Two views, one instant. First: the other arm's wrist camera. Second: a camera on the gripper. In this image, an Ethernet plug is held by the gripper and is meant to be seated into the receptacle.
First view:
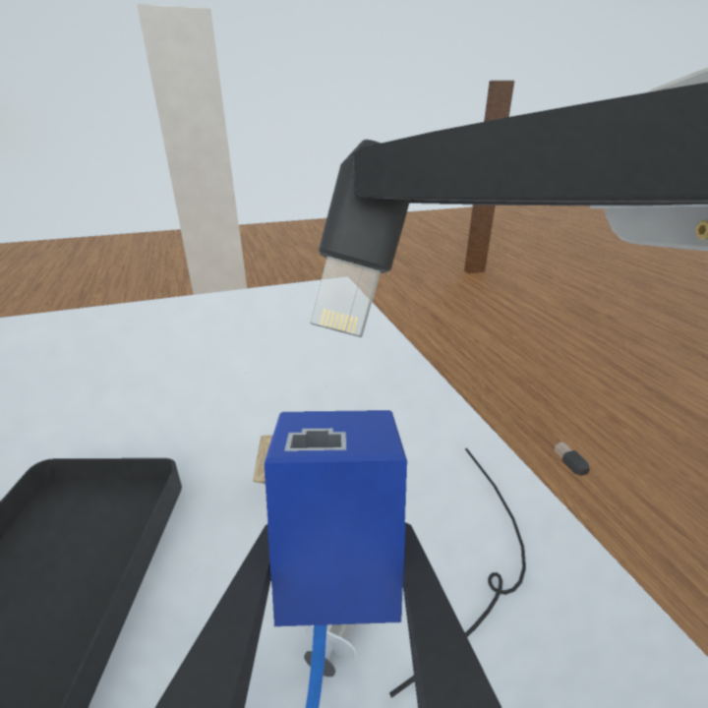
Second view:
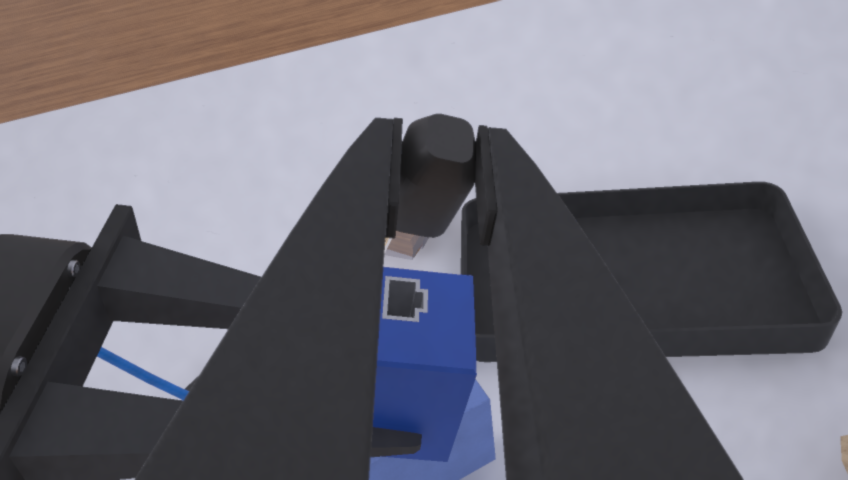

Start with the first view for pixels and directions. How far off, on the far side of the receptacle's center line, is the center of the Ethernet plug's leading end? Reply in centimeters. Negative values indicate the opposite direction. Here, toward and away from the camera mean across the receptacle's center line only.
-0.35
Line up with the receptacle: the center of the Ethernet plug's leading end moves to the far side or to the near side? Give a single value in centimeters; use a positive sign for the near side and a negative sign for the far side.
-0.35
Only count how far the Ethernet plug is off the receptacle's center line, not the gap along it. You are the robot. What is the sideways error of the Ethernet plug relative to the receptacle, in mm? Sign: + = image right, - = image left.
+5.0 mm
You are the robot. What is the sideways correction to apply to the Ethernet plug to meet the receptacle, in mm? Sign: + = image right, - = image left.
-5.0 mm
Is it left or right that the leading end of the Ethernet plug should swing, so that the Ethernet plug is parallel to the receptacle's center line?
right
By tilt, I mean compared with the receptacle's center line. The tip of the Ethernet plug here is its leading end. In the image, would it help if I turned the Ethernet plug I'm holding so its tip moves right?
Yes
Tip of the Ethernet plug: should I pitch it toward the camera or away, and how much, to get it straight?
Away, 8.1°
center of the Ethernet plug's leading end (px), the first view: (335, 330)
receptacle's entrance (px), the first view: (316, 441)
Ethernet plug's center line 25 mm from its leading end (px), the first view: (365, 217)
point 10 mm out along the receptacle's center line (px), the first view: (315, 403)
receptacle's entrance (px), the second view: (401, 298)
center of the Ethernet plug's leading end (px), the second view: (399, 235)
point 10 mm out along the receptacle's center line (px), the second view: (406, 273)
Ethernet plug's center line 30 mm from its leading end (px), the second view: (436, 165)
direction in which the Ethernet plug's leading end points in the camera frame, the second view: [-0.26, 0.45, 0.85]
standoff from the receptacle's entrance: 2.87 cm
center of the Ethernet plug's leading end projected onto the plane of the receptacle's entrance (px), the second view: (388, 312)
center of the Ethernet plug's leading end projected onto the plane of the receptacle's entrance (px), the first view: (337, 447)
